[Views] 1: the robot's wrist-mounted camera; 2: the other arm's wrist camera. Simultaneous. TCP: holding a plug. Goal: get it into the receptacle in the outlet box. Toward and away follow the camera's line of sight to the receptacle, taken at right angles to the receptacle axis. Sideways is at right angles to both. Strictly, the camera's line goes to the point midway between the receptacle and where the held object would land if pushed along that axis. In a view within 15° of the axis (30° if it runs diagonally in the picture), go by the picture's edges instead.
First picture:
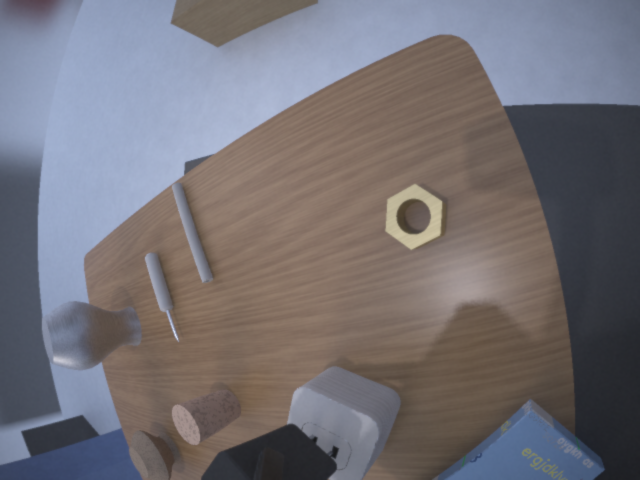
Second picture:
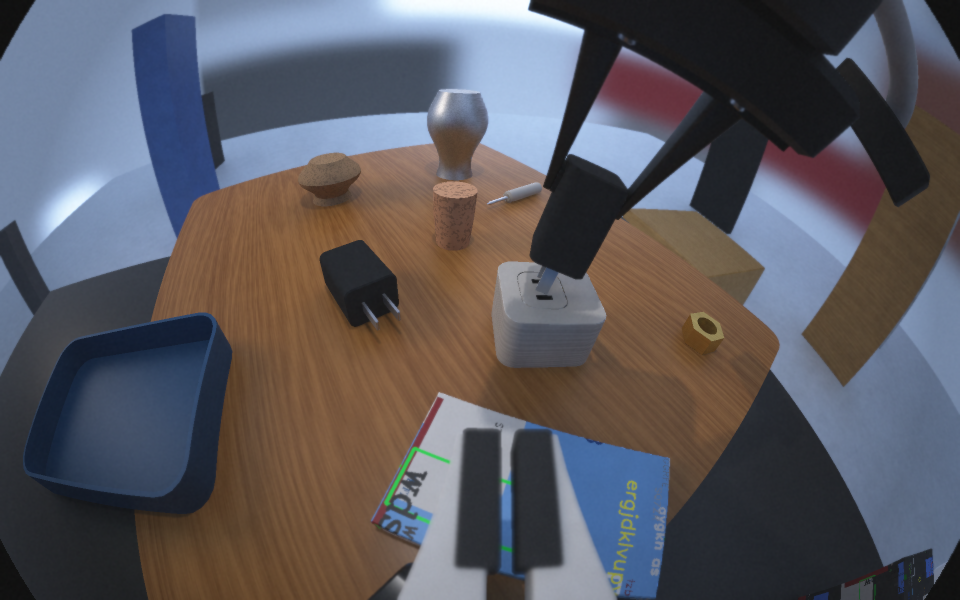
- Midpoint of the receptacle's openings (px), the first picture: [323, 447]
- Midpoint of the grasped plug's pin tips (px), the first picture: [319, 446]
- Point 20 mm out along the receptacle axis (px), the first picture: [302, 467]
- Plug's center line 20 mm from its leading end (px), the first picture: [299, 460]
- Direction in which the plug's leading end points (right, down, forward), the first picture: [0.47, 0.21, 0.86]
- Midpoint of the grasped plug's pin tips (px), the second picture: [541, 285]
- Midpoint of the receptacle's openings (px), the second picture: [542, 289]
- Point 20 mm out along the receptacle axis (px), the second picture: [550, 256]
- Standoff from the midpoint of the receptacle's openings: 0.13 cm
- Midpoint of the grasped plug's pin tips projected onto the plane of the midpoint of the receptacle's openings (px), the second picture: [541, 287]
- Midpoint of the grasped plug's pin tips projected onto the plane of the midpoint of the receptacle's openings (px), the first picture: [321, 445]
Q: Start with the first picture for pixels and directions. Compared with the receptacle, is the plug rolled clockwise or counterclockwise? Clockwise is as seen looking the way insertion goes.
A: Clockwise
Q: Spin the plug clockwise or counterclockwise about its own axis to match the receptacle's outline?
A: Counterclockwise
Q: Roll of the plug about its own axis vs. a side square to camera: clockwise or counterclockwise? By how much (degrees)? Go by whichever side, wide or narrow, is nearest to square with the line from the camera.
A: 12° counterclockwise
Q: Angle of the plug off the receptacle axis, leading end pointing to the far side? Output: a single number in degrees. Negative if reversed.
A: 11
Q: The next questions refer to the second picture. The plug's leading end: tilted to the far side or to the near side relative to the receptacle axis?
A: Near side
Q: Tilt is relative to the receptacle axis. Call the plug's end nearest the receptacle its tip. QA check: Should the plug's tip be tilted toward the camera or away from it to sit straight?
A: The tip should be tilted 6° away from the camera.
